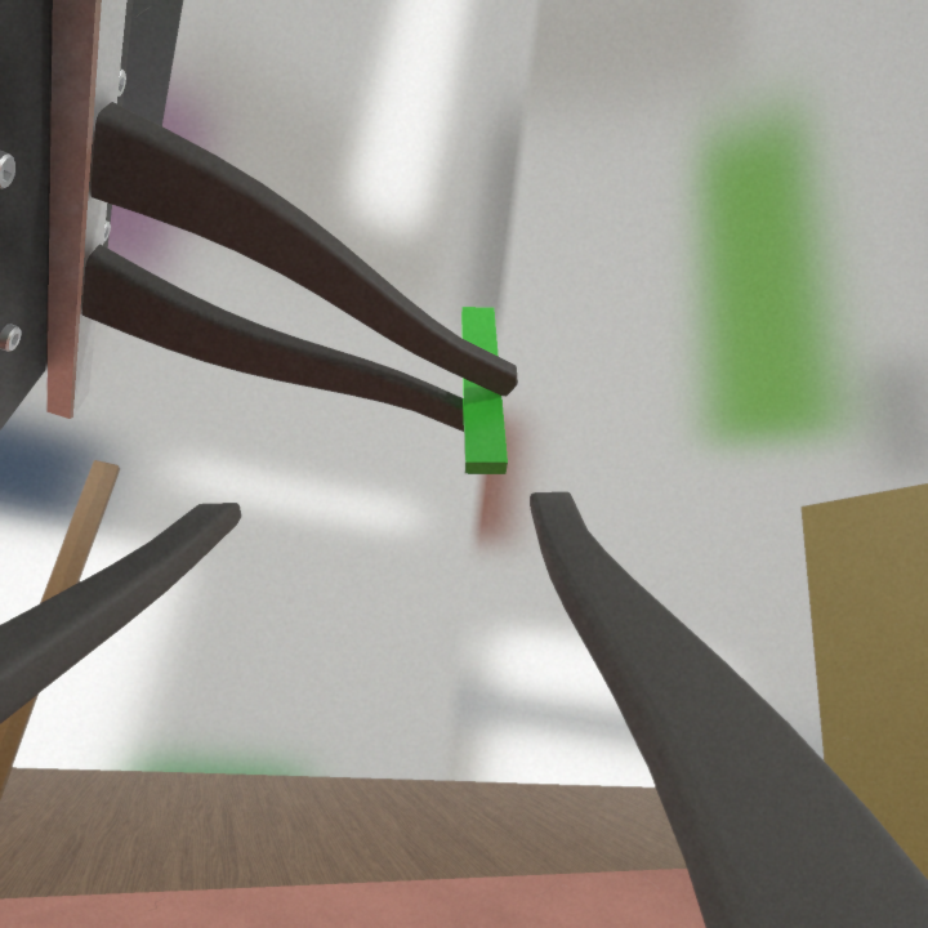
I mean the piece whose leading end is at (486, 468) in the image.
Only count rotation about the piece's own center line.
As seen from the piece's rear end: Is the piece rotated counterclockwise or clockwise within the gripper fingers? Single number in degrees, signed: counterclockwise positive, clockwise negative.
-29
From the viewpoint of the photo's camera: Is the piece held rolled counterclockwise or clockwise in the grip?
counterclockwise
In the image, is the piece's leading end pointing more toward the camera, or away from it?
toward
